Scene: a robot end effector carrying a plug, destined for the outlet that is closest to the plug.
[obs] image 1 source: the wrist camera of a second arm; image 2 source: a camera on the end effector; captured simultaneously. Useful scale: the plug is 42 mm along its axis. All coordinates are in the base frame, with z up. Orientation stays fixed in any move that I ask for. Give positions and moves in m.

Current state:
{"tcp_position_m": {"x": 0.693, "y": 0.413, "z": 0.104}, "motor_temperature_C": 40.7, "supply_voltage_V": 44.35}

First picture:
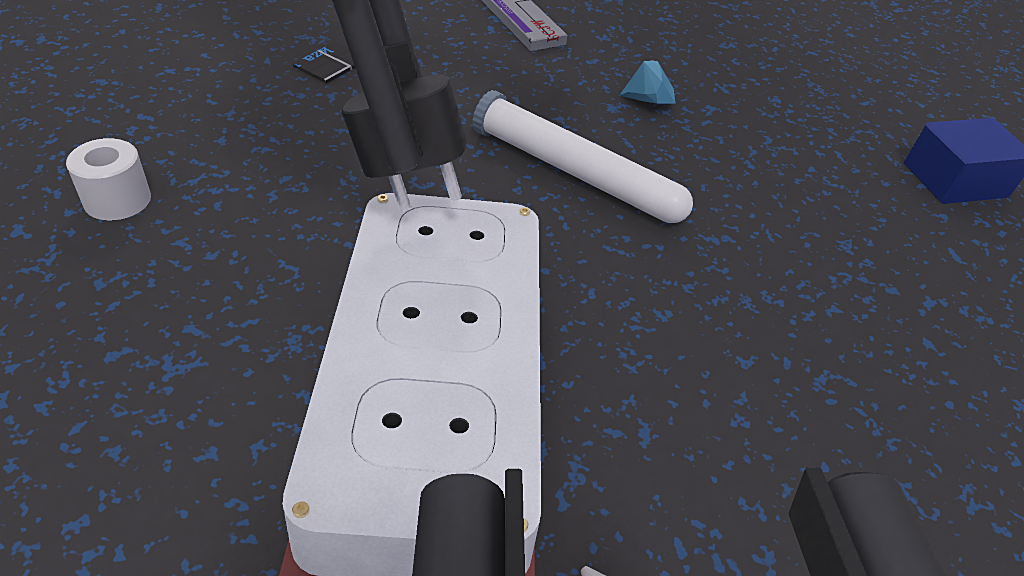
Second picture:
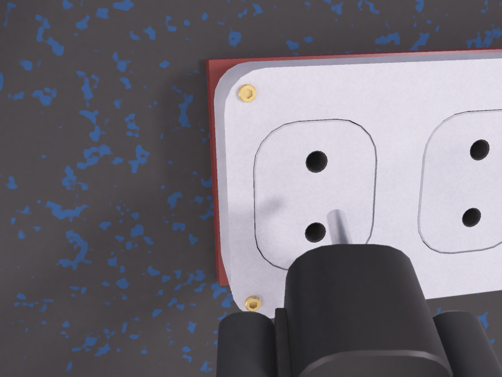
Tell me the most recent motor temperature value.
40.7 C
